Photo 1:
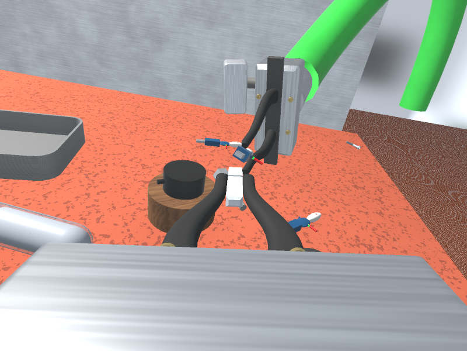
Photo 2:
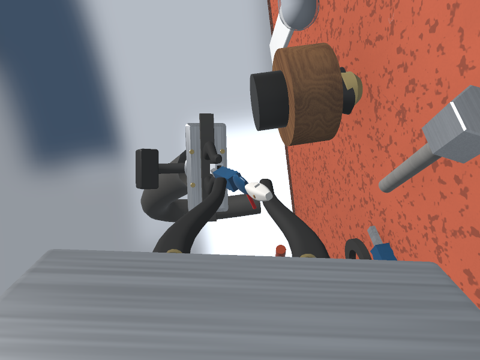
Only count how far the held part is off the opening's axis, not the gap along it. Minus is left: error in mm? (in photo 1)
1.7 mm

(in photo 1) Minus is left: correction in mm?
-1.7 mm

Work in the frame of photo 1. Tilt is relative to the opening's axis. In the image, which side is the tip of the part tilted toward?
Left

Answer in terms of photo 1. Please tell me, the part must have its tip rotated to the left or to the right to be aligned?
To the right.

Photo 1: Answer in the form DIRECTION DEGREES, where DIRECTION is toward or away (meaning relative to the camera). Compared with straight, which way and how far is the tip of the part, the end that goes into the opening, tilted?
toward 16

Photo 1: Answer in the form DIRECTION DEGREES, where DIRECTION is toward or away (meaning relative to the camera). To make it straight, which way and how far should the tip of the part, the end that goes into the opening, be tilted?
away 16

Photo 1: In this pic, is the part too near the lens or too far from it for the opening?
Too near
